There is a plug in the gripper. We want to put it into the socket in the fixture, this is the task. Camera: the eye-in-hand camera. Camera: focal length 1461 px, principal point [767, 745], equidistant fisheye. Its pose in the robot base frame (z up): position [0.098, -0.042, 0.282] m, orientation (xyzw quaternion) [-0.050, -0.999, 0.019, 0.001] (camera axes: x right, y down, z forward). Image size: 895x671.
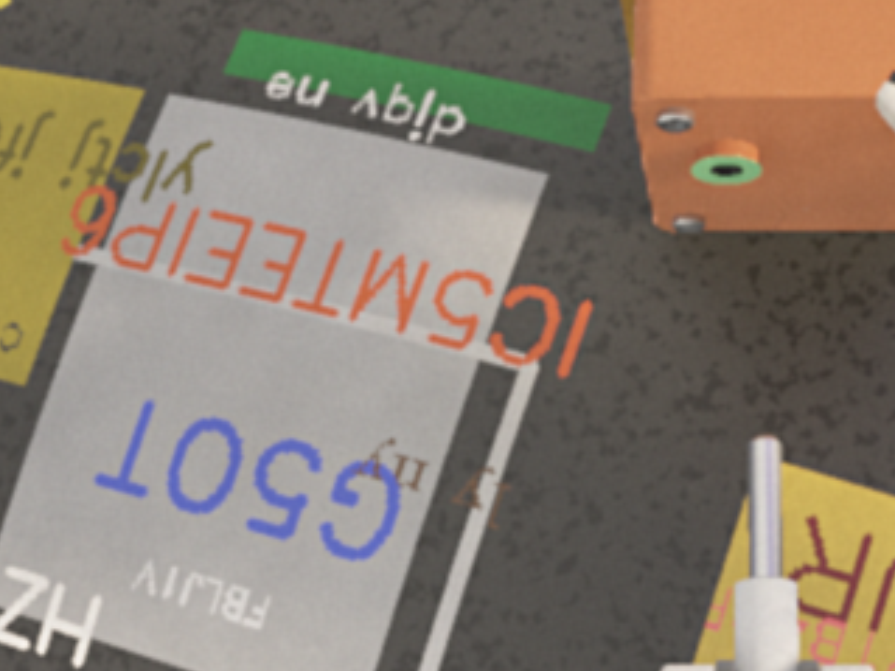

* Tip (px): [764, 440]
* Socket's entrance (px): [726, 170]
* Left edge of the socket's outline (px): [709, 170]
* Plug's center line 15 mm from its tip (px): [765, 560]
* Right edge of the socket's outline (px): [743, 170]
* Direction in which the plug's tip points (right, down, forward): [-0.01, -0.99, 0.12]
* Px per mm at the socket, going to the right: 7.2
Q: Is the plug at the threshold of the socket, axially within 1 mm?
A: No
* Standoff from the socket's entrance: 43.9 mm
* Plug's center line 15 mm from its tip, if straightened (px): [765, 562]
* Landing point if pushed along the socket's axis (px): [761, 113]
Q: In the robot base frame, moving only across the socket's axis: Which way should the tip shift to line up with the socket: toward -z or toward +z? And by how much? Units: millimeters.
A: -z, 17.7 mm
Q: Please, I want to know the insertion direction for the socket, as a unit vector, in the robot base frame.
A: [-0.09, -1.00, 0.00]
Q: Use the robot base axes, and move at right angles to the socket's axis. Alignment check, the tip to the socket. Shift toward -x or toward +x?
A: +x
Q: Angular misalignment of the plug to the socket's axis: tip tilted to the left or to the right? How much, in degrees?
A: 0.0°
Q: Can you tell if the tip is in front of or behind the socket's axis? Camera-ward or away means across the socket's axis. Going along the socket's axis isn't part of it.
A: In front
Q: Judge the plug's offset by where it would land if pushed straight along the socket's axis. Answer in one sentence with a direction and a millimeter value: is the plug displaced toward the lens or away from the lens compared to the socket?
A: It is displaced 17.7 mm toward the lens.
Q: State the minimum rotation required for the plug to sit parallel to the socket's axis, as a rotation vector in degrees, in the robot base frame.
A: [-5, 0, 0]
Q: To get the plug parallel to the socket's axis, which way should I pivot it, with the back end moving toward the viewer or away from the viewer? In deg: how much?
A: Away, 4.9°
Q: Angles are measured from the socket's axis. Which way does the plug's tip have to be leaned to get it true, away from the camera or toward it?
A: Toward
